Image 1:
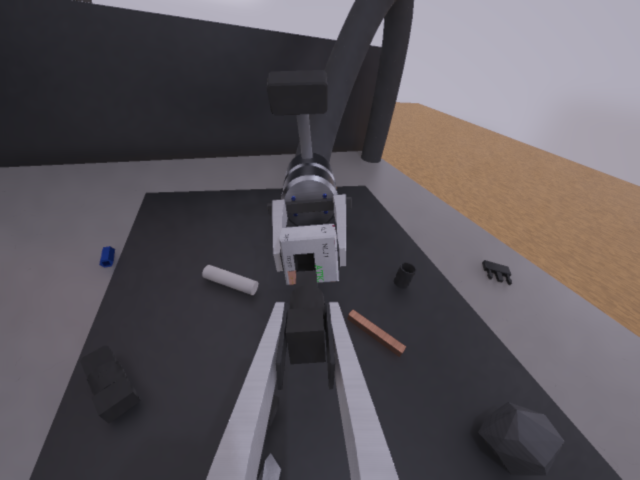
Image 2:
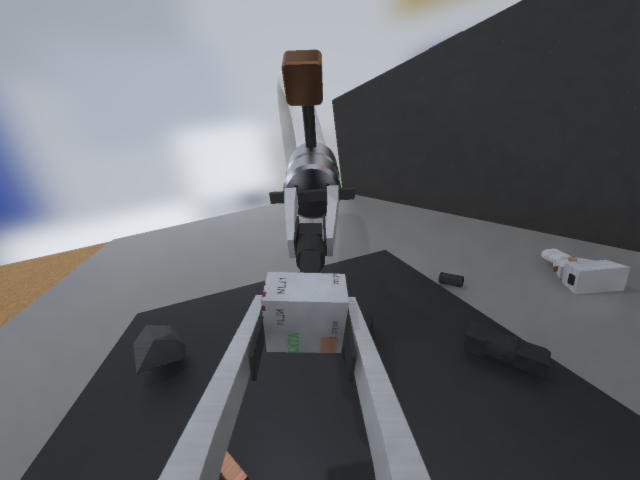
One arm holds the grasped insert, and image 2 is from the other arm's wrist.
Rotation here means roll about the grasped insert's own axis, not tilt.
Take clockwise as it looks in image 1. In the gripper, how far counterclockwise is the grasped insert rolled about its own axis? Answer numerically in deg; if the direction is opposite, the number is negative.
4
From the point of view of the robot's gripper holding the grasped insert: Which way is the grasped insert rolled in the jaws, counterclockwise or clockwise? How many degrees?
counterclockwise, 4°
